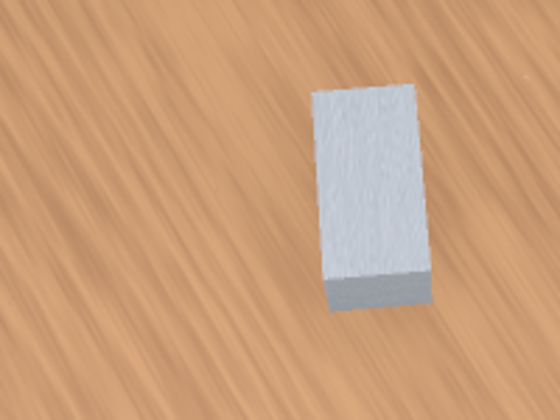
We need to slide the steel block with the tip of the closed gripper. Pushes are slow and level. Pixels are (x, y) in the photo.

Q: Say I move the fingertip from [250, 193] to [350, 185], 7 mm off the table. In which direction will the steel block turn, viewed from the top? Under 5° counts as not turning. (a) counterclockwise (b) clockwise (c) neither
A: b
